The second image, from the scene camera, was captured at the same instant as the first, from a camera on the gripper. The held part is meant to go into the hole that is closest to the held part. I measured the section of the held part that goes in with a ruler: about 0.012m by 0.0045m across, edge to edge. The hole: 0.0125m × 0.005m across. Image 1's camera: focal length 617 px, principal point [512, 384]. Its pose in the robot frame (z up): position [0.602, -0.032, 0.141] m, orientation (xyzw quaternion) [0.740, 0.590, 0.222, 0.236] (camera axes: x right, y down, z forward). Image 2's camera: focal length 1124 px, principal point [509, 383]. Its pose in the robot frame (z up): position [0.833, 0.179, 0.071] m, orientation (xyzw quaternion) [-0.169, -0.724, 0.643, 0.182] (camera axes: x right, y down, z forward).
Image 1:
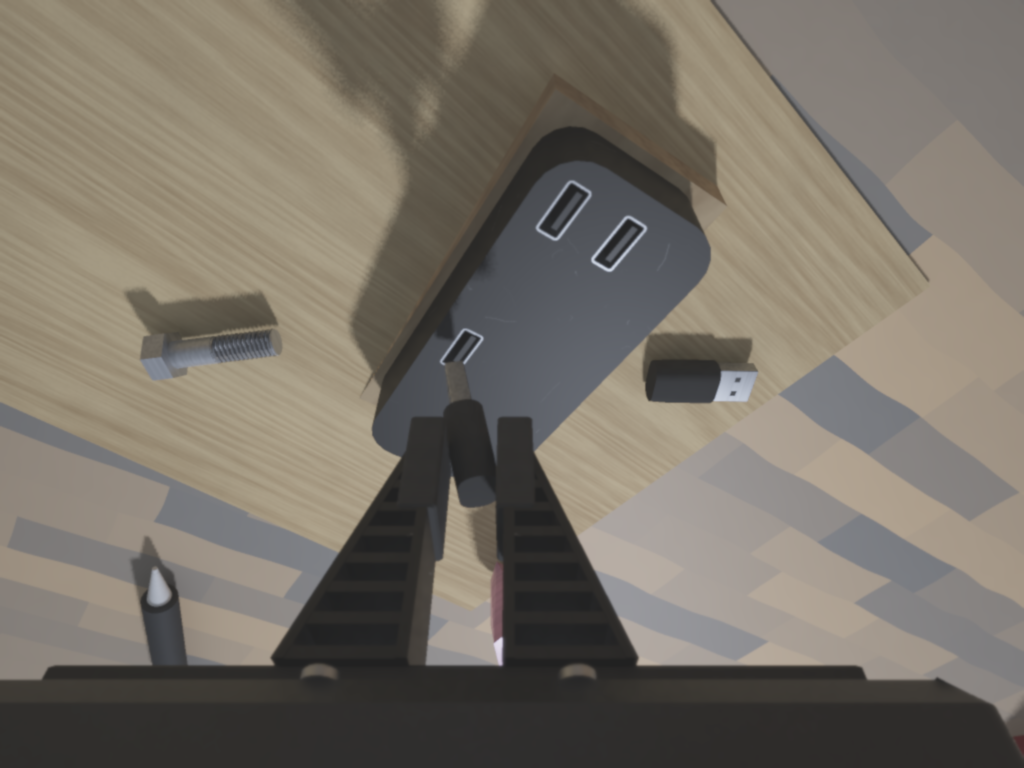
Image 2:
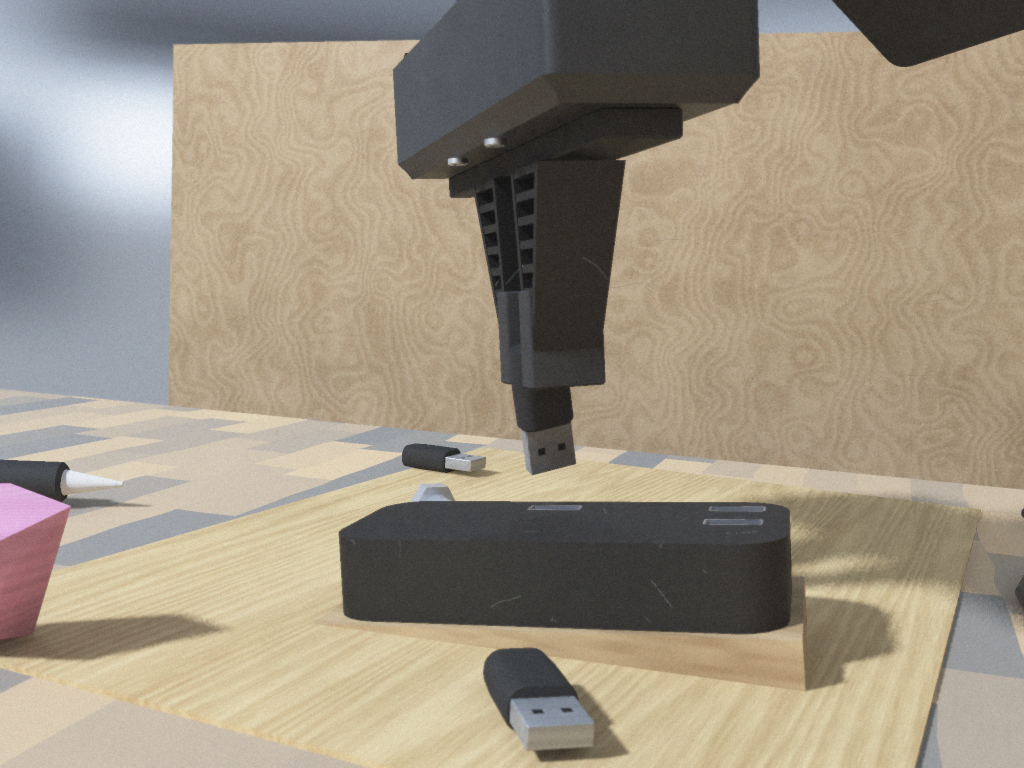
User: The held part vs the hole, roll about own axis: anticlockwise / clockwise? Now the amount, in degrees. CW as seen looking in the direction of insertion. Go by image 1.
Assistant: 32° anticlockwise
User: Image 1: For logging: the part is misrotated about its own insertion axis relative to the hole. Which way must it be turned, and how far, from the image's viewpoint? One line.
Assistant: clockwise 32 degrees
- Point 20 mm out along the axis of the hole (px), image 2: [551, 428]
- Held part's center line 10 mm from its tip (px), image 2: [546, 430]
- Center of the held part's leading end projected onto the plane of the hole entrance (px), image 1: [457, 350]
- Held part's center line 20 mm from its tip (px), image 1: [469, 445]
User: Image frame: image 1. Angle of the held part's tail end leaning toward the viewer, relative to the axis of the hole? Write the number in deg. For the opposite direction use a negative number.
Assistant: -7
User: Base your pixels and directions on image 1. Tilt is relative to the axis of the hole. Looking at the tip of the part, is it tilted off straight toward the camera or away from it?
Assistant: Toward
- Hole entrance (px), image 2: [554, 507]
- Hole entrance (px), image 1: [461, 350]
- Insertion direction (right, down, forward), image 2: [0.05, 1.00, 0.08]
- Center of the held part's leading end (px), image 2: [551, 467]
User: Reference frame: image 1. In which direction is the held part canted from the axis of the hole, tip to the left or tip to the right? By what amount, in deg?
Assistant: 13° left
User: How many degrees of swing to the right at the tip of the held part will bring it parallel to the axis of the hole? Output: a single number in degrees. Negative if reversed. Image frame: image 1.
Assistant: 13
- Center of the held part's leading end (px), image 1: [455, 377]
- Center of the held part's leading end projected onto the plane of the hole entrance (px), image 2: [553, 507]
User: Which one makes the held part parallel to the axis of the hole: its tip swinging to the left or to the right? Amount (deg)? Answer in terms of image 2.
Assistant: 4° left
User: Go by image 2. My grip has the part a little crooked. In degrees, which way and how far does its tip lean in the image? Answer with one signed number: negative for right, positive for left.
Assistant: -4°
